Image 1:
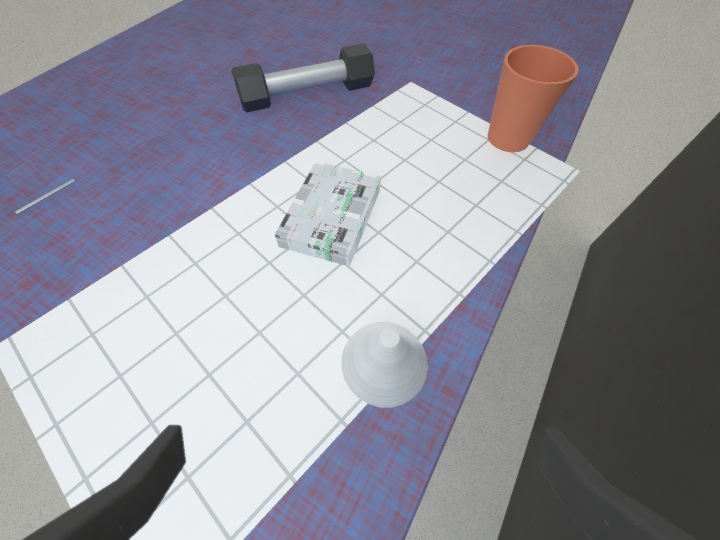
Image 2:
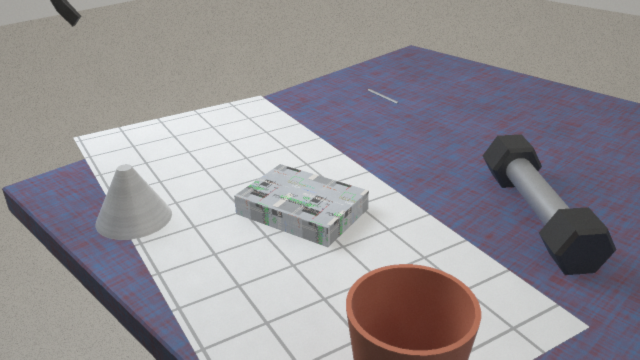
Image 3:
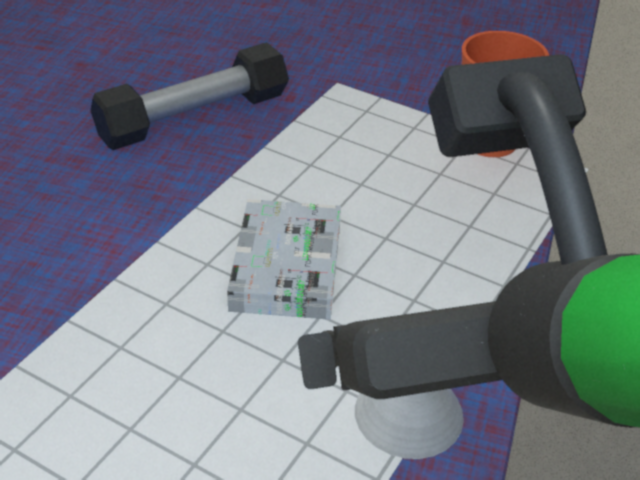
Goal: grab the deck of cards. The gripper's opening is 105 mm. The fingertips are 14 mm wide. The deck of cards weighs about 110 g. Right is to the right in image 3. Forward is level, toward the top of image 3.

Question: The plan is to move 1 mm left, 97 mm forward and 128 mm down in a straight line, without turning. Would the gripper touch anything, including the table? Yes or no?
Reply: No
